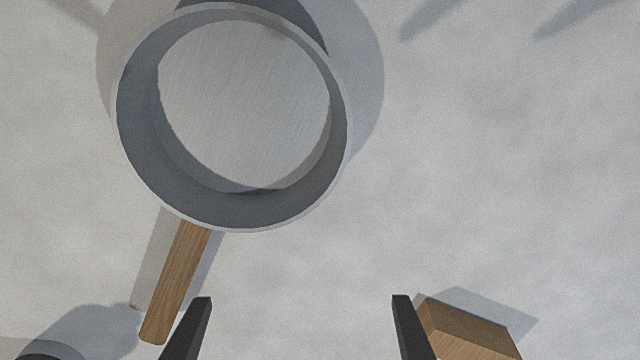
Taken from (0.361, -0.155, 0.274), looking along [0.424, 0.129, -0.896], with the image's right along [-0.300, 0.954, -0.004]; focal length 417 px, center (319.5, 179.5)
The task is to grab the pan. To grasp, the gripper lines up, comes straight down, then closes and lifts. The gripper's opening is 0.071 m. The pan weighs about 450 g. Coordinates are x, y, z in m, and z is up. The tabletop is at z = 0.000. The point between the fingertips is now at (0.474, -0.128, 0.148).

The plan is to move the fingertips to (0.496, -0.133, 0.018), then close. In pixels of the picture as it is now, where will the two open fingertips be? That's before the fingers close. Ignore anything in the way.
(243, 191) and (345, 190)

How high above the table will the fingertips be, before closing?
0.018 m

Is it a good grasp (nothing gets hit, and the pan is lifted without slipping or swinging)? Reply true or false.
false
